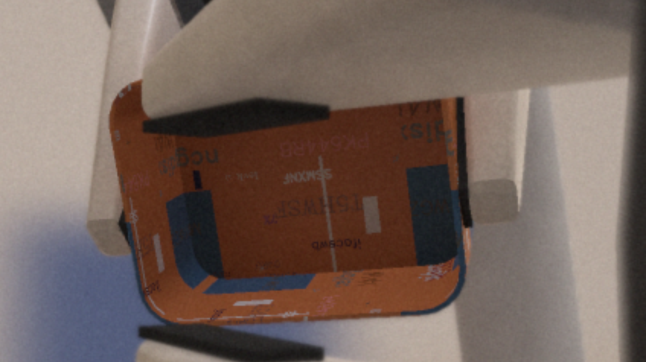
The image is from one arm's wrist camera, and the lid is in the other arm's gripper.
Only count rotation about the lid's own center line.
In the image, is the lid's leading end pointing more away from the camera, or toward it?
toward
